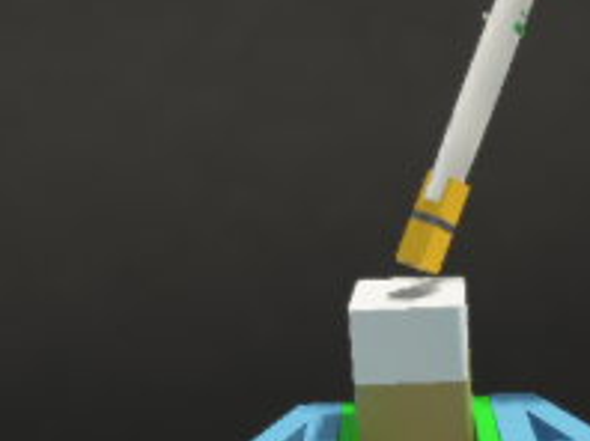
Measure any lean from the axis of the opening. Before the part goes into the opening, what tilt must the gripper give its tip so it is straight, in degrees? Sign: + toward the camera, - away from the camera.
-20°
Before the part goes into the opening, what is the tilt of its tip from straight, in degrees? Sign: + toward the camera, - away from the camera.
+20°
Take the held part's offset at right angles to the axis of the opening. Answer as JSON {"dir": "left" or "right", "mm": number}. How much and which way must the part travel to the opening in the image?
{"dir": "left", "mm": 0.9}
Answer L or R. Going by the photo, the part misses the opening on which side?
R
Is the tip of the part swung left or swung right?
It's swung left.
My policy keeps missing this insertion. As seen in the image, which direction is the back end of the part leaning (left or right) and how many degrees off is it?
Right, 25 degrees
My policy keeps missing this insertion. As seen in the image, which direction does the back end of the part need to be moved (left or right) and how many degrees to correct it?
Left, 25 degrees
